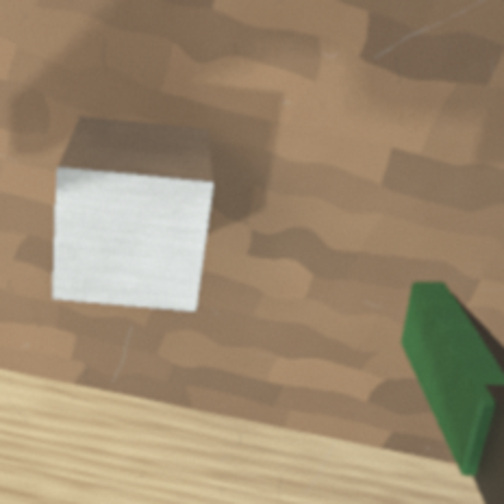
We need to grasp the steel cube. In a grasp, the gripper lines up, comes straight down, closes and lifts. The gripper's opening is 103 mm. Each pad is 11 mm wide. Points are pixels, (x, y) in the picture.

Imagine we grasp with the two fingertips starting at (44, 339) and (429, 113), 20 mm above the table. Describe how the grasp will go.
It slips out as the fingers close.
